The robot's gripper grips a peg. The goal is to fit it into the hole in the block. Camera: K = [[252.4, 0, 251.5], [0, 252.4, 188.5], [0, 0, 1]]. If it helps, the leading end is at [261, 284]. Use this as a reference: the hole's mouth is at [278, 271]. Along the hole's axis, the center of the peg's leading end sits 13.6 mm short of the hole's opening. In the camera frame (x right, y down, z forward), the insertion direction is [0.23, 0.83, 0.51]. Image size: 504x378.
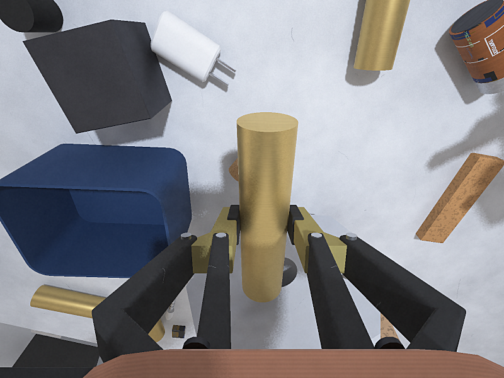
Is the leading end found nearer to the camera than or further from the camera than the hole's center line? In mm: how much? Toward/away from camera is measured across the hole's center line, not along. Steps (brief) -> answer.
Leading end at [261, 284], hole at [278, 271]
Gap along the axis ≈ 13.6 mm
Pushed straight in, it lands at [265, 295]
Its miss has a component of 19.1 px nearer to the camera
Scale that way ≈ 1.05 px/mm
Offset = 19.1 / 1.05 = 18.2 mm
So: Nearer, 18.2 mm

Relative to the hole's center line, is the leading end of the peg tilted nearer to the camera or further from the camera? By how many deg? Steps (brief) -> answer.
If it were straight, the peg would be seen about 39° from end-on
It's seen about 36° from end-on
Its rear end leans 39 - 36 = 3° nearer to the camera, so its leading end points further from the camera
So: Further, 3 degrees

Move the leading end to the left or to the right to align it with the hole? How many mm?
Right, 15.4 mm

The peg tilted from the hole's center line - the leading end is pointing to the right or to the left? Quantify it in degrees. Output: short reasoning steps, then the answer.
Leading end at [261, 284]
50 mm back along its center line: [263, 234]
If it were straight, that would be at [245, 234]
The difference has a component of 17.8 px to the right
At about 1.58 px/mm, that's 17.8 / 1.58 = 11.3 mm
Its rear end leans asin(11.3 / 50) = 13° that way, so its leading end points to the left
So: Left, 13 degrees

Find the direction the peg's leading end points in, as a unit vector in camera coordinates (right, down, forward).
[0.00, 0.84, 0.55]

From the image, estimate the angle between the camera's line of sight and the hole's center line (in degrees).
40 degrees
